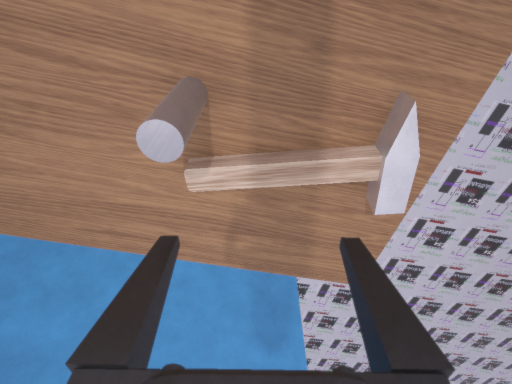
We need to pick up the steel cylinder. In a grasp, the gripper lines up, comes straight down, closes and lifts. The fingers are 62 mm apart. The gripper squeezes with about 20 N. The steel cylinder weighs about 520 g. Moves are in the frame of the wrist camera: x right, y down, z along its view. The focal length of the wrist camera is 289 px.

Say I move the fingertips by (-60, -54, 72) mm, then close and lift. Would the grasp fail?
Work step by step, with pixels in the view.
Open fingertips: (115, 136) and (212, 136)
Their height above the table: 94 mm
Way in: clear.
The fingers overlap it by 7 mm from their tips.
Width at the pads: 28 mm
Once gripped, the pads press on it head-on.
Weight: about 520 g
Center of mass: (178, 113), 1 mm horizontally from the middle of where it's gripped
The pads can hold that.
Answer: No.

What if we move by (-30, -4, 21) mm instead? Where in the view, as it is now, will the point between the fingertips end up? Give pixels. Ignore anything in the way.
(192, 224)

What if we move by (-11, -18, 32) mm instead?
(236, 193)
